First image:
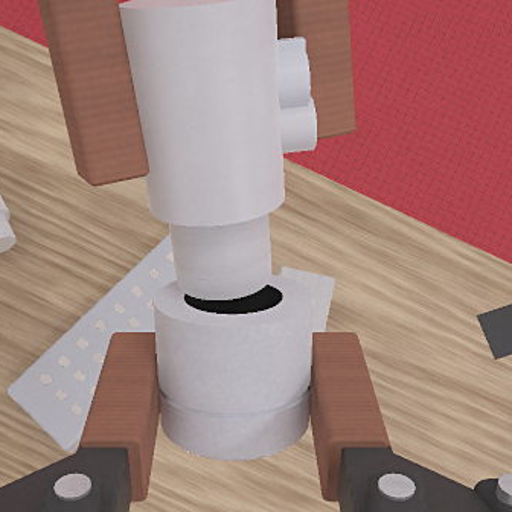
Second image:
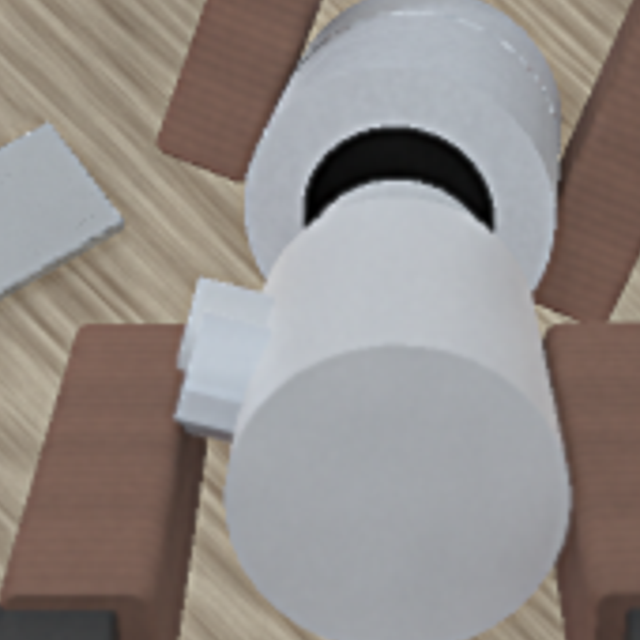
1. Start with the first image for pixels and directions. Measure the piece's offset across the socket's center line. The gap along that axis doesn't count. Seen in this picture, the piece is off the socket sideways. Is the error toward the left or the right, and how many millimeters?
Toward the left, 1.4 mm
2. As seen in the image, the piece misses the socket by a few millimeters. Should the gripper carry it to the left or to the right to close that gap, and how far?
To the right, 1.4 mm
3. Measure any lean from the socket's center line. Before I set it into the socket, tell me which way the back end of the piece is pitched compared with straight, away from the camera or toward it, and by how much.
Toward the camera by 7°
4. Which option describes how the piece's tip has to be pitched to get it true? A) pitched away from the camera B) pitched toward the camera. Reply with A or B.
B
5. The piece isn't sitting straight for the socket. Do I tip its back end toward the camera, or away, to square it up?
Away
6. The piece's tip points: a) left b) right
b
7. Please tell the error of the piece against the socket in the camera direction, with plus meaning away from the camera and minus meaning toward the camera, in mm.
+3.7 mm
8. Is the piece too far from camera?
Yes
